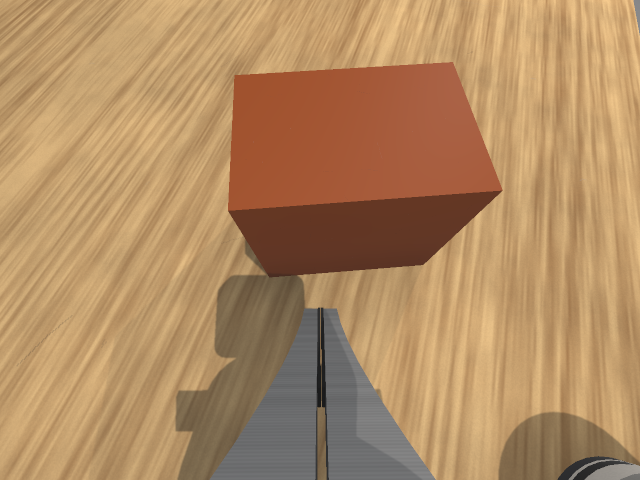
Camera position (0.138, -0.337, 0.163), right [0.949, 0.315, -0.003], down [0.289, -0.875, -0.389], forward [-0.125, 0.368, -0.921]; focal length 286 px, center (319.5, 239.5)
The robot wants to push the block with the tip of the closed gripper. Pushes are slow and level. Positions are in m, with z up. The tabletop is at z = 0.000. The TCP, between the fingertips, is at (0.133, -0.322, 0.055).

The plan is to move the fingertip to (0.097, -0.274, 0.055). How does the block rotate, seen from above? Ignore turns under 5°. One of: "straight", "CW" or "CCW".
CW

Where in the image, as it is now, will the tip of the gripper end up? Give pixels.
(279, 184)

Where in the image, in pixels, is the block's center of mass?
(346, 187)
